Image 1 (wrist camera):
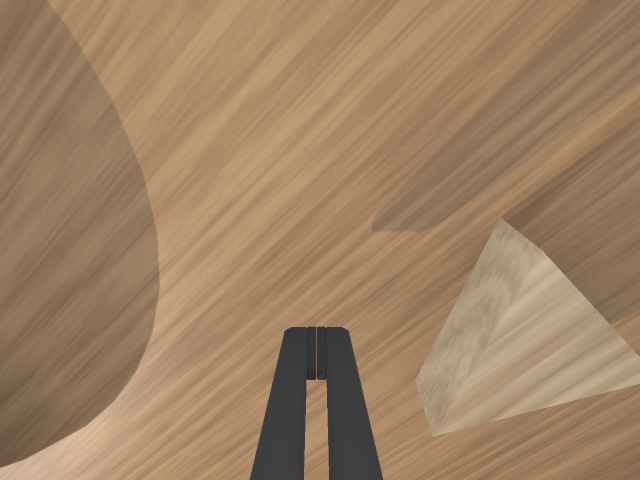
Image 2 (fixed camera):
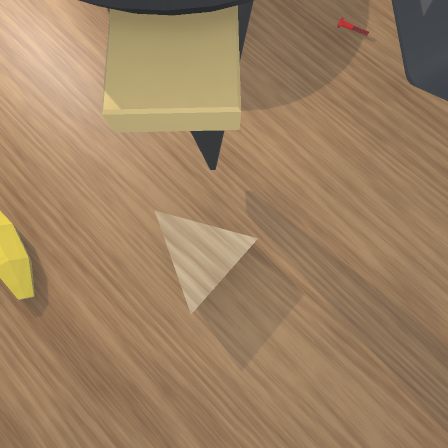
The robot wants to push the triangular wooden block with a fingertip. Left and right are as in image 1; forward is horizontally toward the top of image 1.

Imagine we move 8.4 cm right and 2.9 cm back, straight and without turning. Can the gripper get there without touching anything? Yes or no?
No
